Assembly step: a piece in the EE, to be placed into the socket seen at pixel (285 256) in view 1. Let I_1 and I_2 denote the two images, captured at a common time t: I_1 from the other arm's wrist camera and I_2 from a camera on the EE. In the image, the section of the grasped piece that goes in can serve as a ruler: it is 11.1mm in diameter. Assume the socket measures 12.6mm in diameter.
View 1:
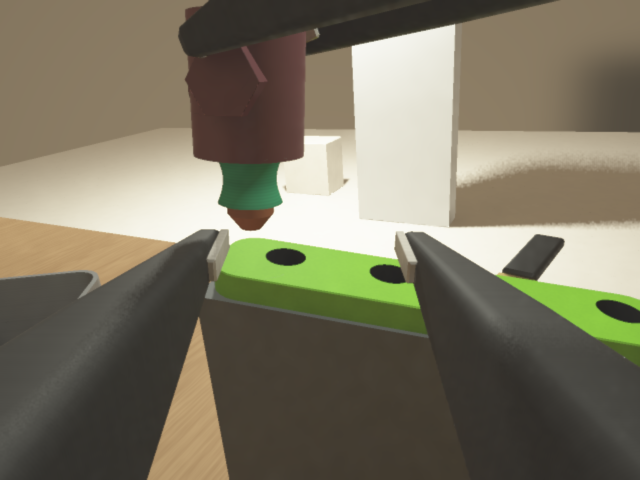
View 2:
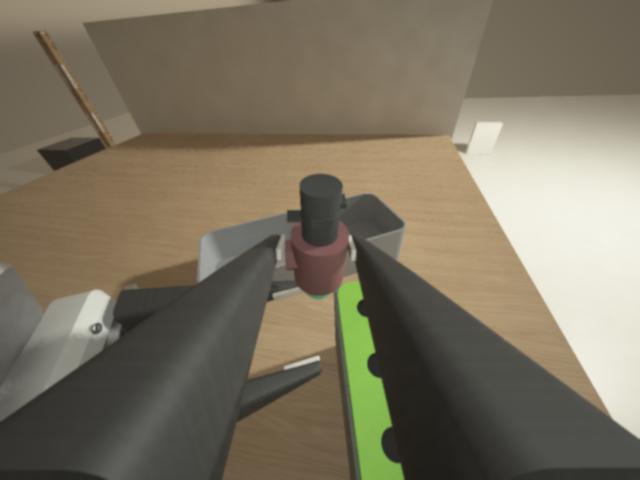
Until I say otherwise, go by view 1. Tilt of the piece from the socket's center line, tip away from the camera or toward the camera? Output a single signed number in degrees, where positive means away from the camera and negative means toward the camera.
-5

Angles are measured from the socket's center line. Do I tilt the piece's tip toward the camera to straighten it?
No.

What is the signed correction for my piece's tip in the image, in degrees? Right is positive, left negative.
-3°

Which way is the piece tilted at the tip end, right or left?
Right

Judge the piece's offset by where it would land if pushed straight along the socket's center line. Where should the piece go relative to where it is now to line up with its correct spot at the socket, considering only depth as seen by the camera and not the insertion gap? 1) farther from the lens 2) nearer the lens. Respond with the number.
1

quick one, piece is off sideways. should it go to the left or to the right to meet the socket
to the right

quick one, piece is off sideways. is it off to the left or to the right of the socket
to the left
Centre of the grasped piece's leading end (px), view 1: [251, 228]
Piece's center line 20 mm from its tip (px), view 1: [249, 143]
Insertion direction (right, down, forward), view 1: [-0.08, 0.91, 0.40]
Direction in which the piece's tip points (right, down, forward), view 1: [-0.02, 0.95, 0.32]
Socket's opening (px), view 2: [366, 307]
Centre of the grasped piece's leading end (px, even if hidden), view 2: [318, 293]
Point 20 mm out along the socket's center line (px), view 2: [370, 292]
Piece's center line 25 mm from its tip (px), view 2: [319, 265]
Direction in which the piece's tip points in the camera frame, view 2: [-0.02, 0.70, 0.71]
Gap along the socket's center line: 20.4 mm
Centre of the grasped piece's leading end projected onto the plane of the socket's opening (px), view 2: [320, 308]
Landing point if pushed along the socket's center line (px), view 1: [248, 302]
